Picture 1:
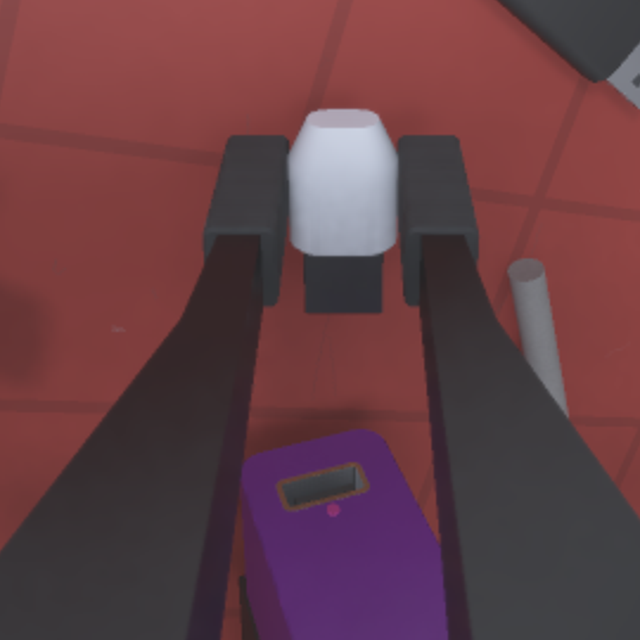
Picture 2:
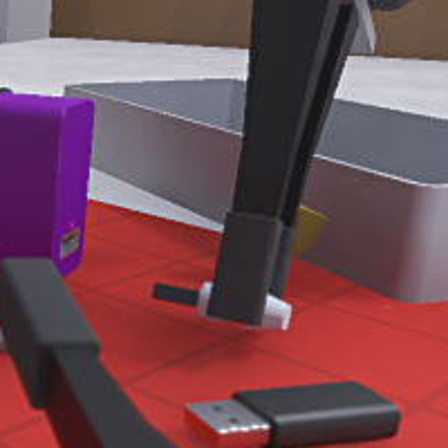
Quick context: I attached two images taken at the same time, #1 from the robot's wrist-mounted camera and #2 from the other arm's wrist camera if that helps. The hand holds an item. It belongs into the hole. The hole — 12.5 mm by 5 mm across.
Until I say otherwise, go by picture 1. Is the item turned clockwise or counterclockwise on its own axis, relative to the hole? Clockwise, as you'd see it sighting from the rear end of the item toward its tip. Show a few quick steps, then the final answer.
Across its tip, its midline runs from (305, 305) to (382, 305)
Matched to the hole, that would run from (306, 313) to (380, 298)
So it's rolled about 19° clockwise
Answer: Clockwise

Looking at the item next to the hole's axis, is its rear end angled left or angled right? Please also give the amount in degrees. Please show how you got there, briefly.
Tip at (343, 305)
30 mm back along its center line: (342, 132)
If it were straight, that would be at (342, 132)
The difference has a component of 0.0 px left
At about 6.97 px/mm, that's 0.0 / 6.97 = 0.0 mm
Its rear end leans asin(0.0 / 30) = 0° that way
Answer: 0 degrees

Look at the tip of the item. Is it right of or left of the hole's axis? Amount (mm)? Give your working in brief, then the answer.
Tip at (343, 305), hole at (322, 486)
Gap along the axis ≈ 28.5 mm
Pushed straight in, it lands at (344, 447)
Its miss has a component of 22.1 px right
Scale that way ≈ 6.14 px/mm
Offset = 22.1 / 6.14 = 3.6 mm
Answer: Right, 3.6 mm

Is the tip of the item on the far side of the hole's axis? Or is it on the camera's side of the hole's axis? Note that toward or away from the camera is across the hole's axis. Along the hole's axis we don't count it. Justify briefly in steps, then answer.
Picture 1: tip at (343, 305), hole at (322, 486)
Picture 2: tip at (158, 290), hole at (69, 243)
Let g be the gap along the axis, d the offset away from picture 1's camera, and s the offset to the right in picture 1
s ≈ 3.6 mm
In picture 1 it looks 26.0 mm out along the axis: 0.71 g + 0.71 d - 0.01 s = 26.0
In picture 2 it looks 8.4 mm across the axis (down is positive): 1.0 d + 0.02 s = 8.4
Solving: g = 28.3 mm, d = 8.3 mm
Answer: Far side
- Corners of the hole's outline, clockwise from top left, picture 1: (280, 484), (354, 465), (365, 487), (289, 507)
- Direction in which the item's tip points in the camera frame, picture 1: [0.00, 0.92, 0.40]
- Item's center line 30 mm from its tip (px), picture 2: (277, 315)
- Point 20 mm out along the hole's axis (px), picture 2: (137, 255)
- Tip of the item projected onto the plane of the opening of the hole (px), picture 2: (60, 270)
